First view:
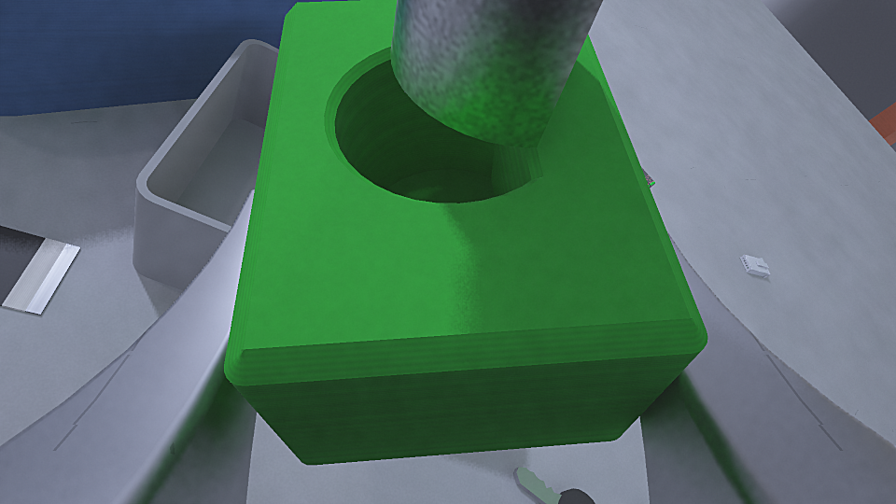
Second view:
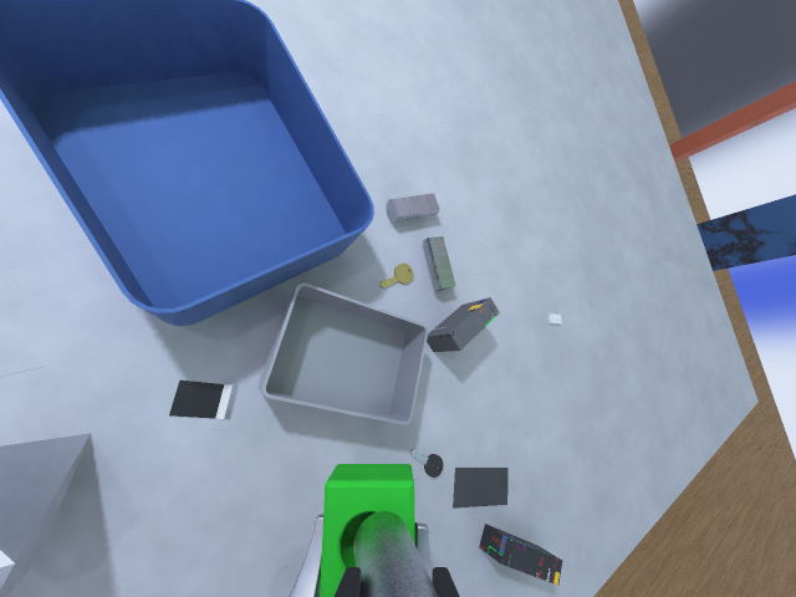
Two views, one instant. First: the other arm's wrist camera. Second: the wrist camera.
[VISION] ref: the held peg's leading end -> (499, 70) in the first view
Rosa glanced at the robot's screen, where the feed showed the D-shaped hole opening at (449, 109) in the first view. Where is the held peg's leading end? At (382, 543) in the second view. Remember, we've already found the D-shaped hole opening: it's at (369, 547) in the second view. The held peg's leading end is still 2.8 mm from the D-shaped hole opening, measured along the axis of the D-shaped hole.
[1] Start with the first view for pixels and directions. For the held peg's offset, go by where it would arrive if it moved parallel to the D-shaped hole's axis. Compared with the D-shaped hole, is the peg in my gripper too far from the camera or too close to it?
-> It's too far from the camera.

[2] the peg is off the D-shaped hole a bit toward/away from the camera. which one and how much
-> away, 4 mm

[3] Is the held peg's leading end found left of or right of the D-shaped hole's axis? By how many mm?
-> 5 mm right

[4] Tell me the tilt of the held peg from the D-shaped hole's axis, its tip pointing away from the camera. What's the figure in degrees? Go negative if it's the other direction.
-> -2

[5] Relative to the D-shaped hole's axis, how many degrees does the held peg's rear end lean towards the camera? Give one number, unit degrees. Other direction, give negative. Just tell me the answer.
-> -2

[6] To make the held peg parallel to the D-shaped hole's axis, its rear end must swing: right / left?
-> Left

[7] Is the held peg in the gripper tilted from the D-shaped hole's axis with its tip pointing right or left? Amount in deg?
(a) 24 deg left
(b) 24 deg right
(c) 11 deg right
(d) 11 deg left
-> d

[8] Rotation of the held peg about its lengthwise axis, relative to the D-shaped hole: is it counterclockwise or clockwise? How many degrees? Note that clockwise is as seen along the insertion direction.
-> 24 deg clockwise

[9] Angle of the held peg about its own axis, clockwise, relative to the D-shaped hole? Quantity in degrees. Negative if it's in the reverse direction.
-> +24
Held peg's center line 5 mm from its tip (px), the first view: (512, 30)
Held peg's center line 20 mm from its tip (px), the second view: (389, 571)
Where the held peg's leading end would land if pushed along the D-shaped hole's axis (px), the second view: (382, 539)
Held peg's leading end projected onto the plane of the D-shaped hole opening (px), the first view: (497, 91)
